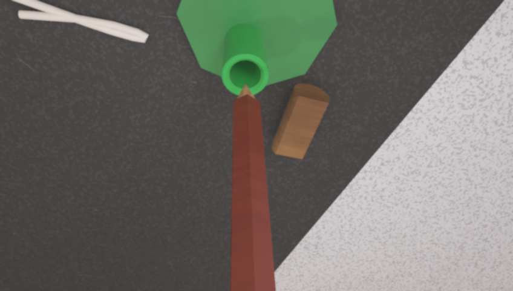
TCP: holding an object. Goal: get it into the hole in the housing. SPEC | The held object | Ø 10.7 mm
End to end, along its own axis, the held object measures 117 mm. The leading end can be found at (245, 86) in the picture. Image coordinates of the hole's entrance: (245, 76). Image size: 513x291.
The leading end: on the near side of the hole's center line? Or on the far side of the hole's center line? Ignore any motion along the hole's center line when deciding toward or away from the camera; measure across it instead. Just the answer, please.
Near side
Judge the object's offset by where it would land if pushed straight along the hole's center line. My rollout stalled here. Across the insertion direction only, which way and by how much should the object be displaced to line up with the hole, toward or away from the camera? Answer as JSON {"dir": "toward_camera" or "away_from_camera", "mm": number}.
{"dir": "away_from_camera", "mm": 1.2}
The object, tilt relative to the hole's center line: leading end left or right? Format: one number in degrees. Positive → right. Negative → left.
0
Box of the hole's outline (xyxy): [229, 61, 261, 90]
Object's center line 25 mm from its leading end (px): (246, 123)
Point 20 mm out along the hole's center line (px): (246, 102)
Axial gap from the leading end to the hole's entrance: 10.2 mm
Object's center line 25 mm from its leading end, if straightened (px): (246, 122)
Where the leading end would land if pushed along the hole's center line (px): (245, 73)
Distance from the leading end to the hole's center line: 1.2 mm
